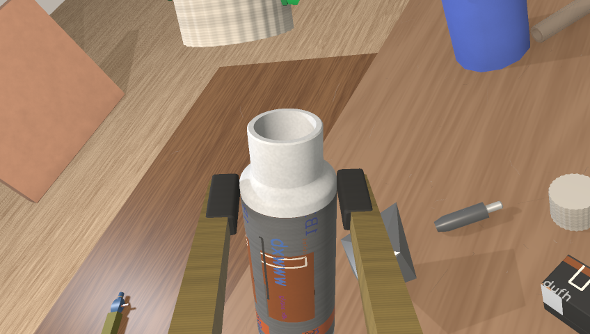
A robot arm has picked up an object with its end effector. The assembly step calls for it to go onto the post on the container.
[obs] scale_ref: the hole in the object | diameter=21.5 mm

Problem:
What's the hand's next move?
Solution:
Swing the object's rear end 5° right and 9° toward the camera, pivoting on its leading end. Move the object 9.7 mm right and 1.4 mm toward the camera. Then push it straight on.

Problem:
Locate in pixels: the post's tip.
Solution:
(284, 124)

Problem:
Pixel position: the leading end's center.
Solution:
(239, 34)

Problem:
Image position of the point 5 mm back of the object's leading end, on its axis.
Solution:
(235, 13)

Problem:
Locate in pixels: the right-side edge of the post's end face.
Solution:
(321, 121)

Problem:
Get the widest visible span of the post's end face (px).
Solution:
73 px

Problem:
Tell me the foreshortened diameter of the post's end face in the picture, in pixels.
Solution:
35 px

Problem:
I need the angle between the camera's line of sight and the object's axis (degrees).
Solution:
83°

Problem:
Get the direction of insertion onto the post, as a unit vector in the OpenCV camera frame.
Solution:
[0.04, 0.83, 0.55]

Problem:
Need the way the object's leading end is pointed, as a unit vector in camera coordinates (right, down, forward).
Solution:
[0.13, 0.90, 0.42]

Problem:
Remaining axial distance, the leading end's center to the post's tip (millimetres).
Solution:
24.4 mm

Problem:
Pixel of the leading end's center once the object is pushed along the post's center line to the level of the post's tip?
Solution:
(248, 124)

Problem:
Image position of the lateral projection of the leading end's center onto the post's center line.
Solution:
(279, 34)

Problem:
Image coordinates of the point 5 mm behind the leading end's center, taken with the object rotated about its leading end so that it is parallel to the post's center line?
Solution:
(236, 13)
